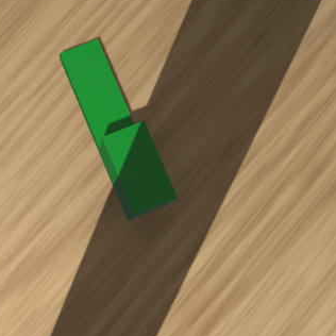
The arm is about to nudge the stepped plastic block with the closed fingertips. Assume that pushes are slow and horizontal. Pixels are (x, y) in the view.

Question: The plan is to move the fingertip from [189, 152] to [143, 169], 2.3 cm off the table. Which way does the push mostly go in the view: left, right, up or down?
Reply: left

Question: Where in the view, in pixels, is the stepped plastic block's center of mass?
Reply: [125, 151]

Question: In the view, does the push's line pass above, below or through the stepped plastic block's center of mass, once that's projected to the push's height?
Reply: Below it

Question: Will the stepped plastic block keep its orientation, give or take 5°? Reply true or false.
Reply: false
